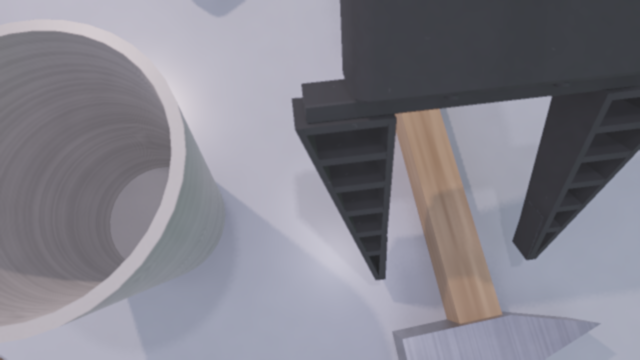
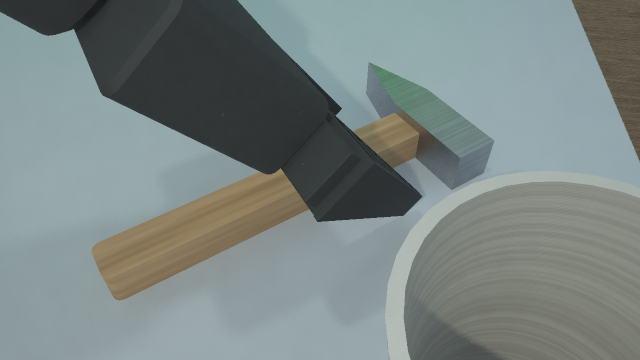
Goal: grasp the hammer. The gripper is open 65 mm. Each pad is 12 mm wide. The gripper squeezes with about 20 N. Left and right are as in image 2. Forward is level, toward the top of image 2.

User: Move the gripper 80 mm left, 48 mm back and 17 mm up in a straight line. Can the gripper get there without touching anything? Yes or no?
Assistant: Yes
